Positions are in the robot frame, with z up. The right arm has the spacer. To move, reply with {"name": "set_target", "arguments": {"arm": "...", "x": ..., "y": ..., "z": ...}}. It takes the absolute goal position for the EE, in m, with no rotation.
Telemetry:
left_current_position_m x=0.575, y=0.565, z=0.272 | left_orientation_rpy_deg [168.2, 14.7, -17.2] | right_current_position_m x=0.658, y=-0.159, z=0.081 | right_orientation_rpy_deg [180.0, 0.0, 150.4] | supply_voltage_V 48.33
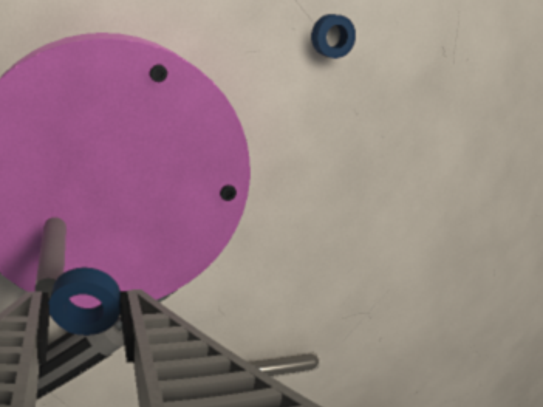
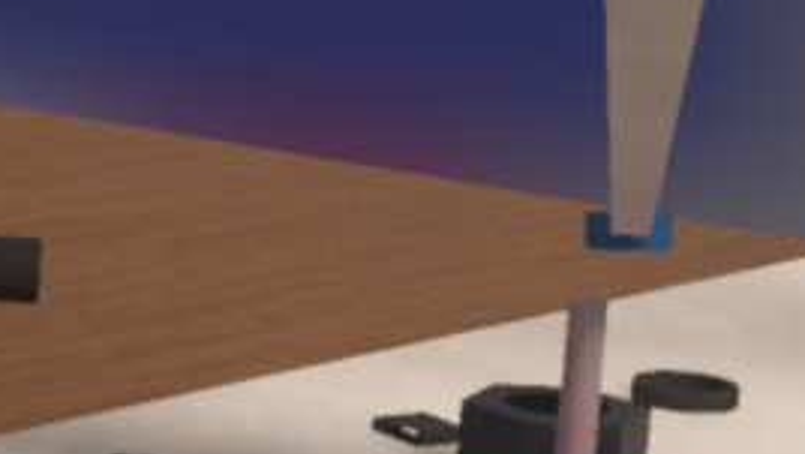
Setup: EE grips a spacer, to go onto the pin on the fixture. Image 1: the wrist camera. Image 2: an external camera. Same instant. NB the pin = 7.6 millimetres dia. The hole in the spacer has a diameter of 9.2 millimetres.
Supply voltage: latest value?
48.33 V

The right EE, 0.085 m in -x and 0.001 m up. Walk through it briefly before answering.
Now at x=0.658, y=-0.159, z=0.081
Move by x=-0.085, y=0.000, z=0.001
x: 0.658 - 0.085 = 0.573
y: -0.159 + 0.000 = -0.159
z: 0.081 + 0.001 = 0.082
=> {"name": "set_target", "arguments": {"arm": "right", "x": 0.573, "y": -0.159, "z": 0.082}}

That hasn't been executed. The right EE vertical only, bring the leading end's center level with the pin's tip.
{"name": "set_target", "arguments": {"arm": "right", "x": 0.658, "y": -0.159, "z": 0.069}}
